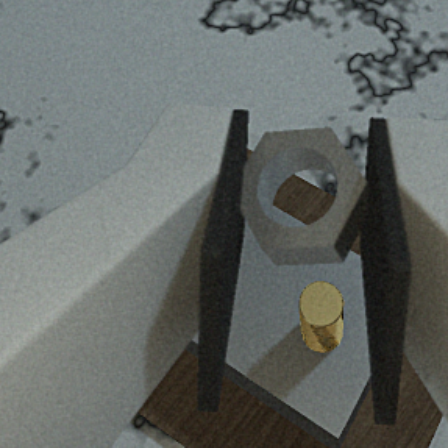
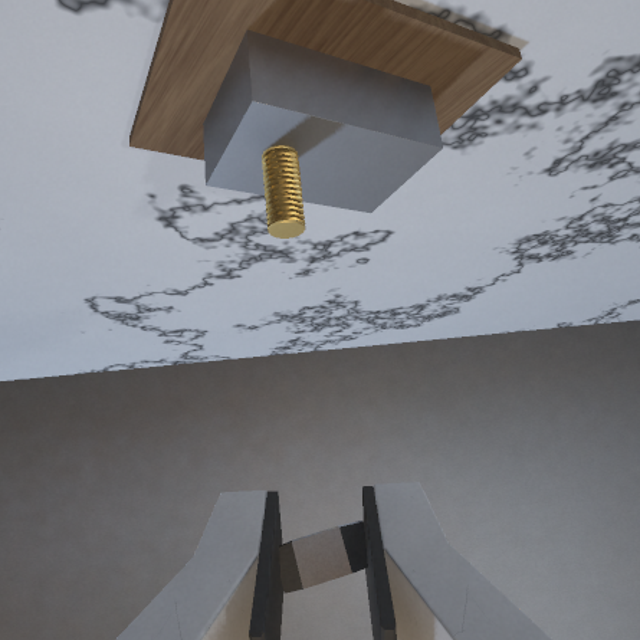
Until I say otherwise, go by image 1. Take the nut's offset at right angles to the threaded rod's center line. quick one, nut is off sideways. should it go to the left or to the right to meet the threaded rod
to the right

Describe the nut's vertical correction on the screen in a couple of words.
Move it up

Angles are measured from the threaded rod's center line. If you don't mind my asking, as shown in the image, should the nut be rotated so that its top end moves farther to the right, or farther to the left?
Its top end should move 10° farther to the right.

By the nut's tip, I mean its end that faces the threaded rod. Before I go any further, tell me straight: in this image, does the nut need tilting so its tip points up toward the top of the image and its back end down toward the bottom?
No

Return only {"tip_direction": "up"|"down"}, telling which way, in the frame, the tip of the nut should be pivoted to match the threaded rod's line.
{"tip_direction": "down"}
